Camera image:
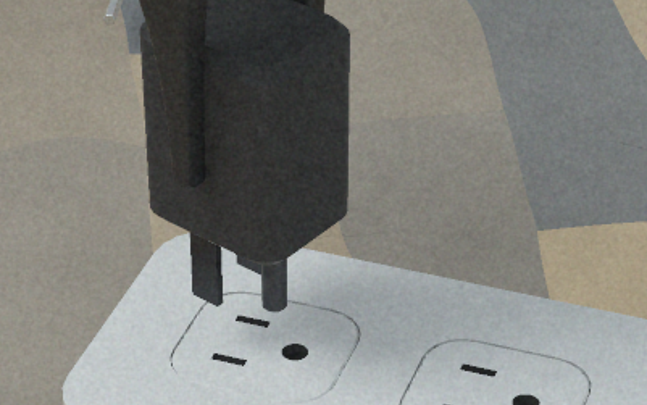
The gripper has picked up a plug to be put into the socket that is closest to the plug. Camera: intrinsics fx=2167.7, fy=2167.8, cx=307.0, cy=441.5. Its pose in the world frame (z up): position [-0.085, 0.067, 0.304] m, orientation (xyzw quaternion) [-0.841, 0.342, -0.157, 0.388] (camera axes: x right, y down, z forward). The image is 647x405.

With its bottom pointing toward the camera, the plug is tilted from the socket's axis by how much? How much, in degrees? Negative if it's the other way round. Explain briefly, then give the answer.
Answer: Bottom at (250, 294)
50 mm back along its center line: (245, 62)
If it were straight, that would be at (245, 62)
The difference has a component of 0.0 px away from the camera
At about 2.98 px/mm, that's 0.0 / 2.98 = 0.0 mm
Its top leans asin(0.0 / 50) = 0° that way
So: 0
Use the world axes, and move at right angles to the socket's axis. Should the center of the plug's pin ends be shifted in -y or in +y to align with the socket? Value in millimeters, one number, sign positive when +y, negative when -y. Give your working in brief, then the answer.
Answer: Move right ≈ 2.7 mm, along [0.74, -0.68, 0.00]
Move away from the camera ≈ -1.1 mm, along [0.68, 0.74, 0.00]
y: 2.7 × -0.68 + -1.1 × 0.74 = -2.7 mm
So: -2.7
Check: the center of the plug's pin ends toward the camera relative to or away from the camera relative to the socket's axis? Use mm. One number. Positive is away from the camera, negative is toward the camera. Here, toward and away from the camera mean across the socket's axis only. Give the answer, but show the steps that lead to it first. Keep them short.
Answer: Bottom at (250, 294), socket at (266, 345)
Gap along the axis ≈ 11.4 mm
Pushed straight in, it lands at (251, 342)
Its miss has a component of 3.4 px away from the camera
Scale that way ≈ 3.21 px/mm
Offset = 3.4 / 3.21 = 1.1 mm
So: +1.1
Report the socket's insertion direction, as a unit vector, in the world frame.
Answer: [0.00, 0.00, -1.00]
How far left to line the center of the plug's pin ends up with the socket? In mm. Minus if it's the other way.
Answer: -2.7
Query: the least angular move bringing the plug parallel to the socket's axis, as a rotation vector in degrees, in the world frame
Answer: [0, 0, 0]
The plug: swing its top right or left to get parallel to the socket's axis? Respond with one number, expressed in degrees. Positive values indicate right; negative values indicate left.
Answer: 0
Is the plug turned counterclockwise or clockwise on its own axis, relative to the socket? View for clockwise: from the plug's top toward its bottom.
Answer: Clockwise
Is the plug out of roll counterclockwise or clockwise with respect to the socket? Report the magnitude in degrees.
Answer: Clockwise, 19°
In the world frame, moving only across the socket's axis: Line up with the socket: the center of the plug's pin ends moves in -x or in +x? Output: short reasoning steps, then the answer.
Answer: Move right ≈ 2.7 mm, along [0.74, -0.68, 0.00]
Move away from the camera ≈ -1.1 mm, along [0.68, 0.74, 0.00]
x: 2.7 × 0.74 + -1.1 × 0.68 = 1.2 mm
So: +x
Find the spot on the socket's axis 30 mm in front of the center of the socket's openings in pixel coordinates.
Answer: (263, 215)
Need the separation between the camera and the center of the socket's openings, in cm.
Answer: 41.5 cm
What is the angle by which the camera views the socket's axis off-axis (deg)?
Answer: 52°
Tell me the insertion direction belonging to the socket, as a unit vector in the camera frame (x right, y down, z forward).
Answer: [0.00, 0.76, 0.65]
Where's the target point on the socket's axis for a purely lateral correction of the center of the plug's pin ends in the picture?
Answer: (265, 297)
